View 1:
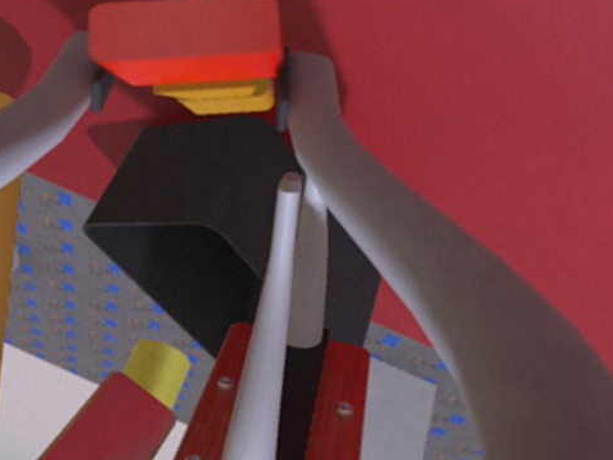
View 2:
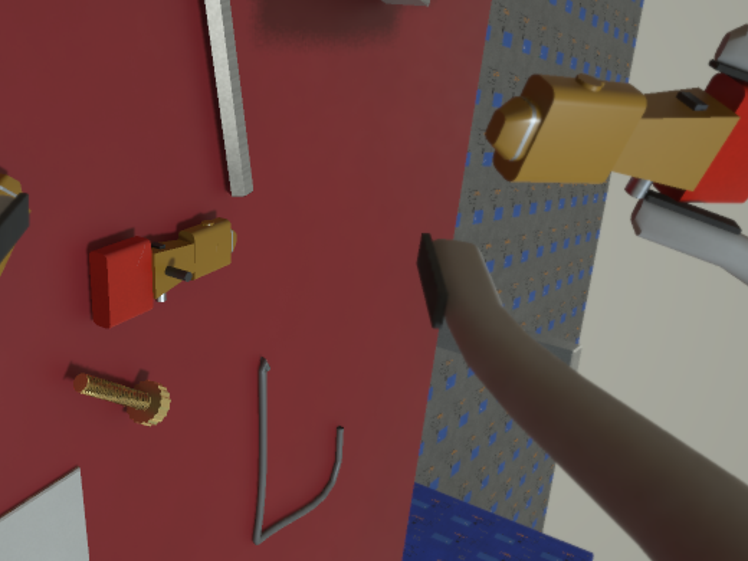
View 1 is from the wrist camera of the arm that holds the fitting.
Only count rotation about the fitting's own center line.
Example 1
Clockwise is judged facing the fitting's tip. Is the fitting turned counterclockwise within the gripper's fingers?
No
